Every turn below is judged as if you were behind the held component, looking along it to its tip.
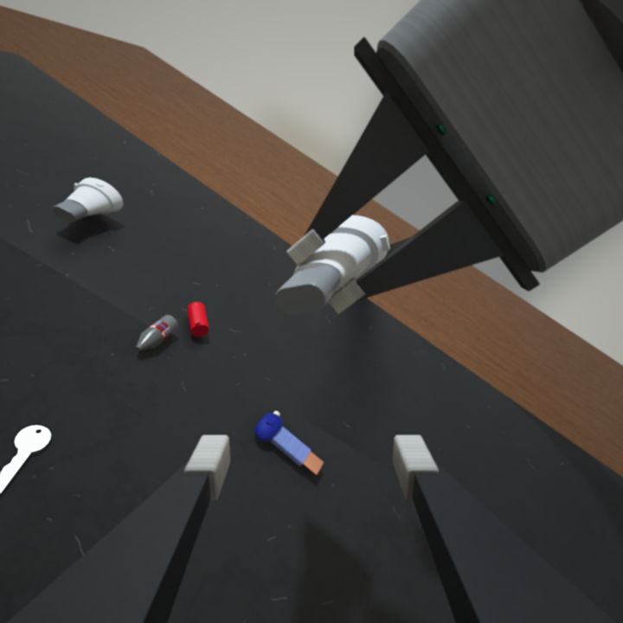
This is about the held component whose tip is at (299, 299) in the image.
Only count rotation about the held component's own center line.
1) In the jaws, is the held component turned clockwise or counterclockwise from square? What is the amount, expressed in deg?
24° counterclockwise
